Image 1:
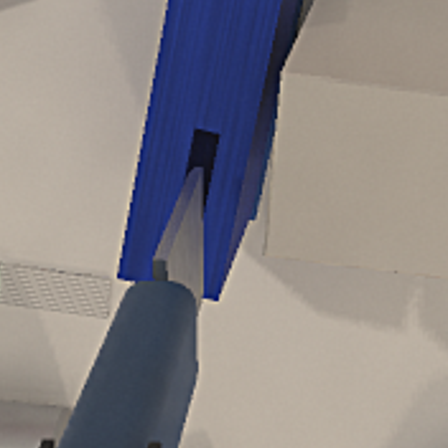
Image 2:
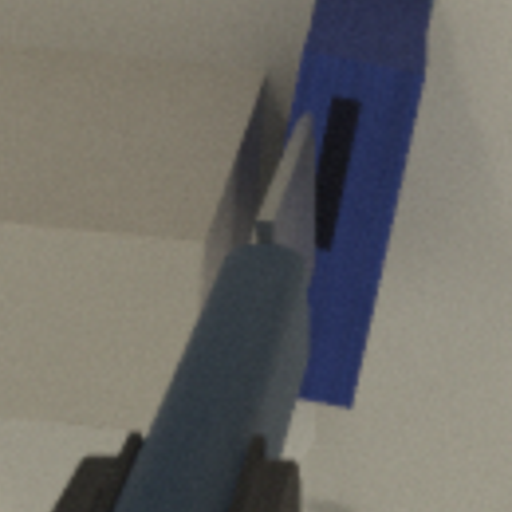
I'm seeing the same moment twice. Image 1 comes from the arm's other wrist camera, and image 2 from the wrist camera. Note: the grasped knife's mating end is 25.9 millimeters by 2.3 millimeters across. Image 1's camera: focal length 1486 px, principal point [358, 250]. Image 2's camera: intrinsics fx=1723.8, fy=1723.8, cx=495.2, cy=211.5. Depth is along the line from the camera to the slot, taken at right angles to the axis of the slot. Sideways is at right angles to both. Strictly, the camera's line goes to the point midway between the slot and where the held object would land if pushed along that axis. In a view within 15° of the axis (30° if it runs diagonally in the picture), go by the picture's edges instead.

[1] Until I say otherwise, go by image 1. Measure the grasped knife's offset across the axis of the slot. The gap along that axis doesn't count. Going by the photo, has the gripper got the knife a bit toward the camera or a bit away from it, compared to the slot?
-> A bit away from the camera, 1 mm.
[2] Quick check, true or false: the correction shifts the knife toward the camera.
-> True
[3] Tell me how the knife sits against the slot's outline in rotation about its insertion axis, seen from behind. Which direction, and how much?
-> Counterclockwise, 12 degrees
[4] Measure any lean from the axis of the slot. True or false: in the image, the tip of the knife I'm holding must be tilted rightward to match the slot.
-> True
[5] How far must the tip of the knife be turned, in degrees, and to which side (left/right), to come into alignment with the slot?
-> 2 degrees, right
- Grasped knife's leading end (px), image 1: [200, 224]
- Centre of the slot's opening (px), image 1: [194, 197]
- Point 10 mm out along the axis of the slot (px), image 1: [186, 212]
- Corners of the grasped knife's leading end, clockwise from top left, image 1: [196, 166], [201, 166], [204, 281], [198, 281]
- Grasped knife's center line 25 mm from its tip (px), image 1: [184, 269]
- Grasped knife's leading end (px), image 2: [311, 179]
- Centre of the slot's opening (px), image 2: [331, 174]
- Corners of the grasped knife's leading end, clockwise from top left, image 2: [306, 112], [313, 112], [316, 245], [309, 245]
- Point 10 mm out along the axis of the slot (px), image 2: [327, 194]
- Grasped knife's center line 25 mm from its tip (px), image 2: [293, 231]
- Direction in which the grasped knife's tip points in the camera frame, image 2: [0.01, -0.34, 0.94]
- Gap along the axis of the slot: 10 mm
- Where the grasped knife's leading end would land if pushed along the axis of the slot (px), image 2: [315, 160]
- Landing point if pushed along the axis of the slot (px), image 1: [207, 209]
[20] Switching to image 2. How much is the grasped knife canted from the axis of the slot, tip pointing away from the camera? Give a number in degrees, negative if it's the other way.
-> 0
